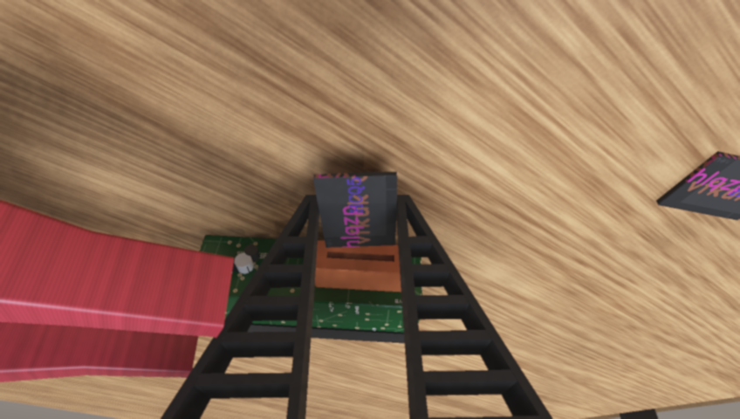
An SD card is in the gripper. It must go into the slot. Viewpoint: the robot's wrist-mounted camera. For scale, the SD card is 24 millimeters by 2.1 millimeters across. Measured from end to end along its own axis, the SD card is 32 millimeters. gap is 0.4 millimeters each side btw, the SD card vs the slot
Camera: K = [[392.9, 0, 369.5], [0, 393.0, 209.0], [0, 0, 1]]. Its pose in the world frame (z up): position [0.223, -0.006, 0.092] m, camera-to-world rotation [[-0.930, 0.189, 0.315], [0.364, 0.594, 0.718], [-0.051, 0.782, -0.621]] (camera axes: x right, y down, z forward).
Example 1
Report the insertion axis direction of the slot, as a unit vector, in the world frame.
[0.39, 0.92, 0.00]

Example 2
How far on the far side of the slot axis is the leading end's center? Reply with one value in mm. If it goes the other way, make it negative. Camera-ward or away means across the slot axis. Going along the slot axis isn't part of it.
-1.1

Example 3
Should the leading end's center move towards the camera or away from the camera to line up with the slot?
Away

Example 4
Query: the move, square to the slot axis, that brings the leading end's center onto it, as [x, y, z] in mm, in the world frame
[0.0, 0.0, -1.1]

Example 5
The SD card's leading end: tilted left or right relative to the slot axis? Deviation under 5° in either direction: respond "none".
none

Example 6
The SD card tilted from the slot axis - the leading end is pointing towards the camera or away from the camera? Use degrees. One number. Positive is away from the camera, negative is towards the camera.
-5.4

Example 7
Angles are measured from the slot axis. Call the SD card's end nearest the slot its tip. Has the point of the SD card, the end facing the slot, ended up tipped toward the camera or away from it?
Toward the camera

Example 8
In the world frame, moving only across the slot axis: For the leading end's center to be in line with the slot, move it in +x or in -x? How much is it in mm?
0.0 mm

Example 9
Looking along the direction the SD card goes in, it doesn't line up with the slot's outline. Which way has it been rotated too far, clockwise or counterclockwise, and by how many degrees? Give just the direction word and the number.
counterclockwise 4.0

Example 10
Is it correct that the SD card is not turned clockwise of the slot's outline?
Yes
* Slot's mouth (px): (360, 256)
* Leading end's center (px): (360, 244)
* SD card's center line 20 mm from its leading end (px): (357, 204)
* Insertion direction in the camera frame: [-0.03, 0.62, 0.78]
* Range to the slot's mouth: 14.5 cm
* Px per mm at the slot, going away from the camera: 2.3

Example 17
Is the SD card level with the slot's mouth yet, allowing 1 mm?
No
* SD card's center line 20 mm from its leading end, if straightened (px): (361, 208)
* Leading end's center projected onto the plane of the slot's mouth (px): (360, 259)
